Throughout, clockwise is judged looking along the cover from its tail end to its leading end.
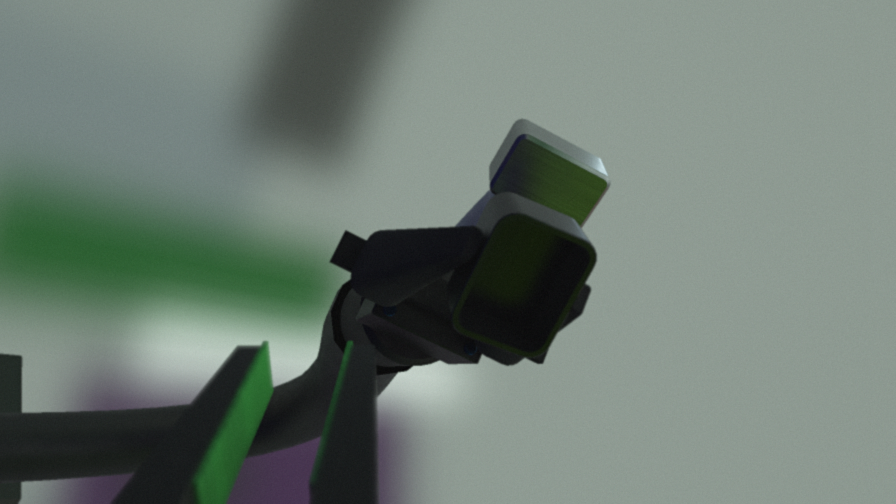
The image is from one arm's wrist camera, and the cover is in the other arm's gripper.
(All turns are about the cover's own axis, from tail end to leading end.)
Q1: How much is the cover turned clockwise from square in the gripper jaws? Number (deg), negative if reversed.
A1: 5
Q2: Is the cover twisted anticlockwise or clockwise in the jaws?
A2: clockwise
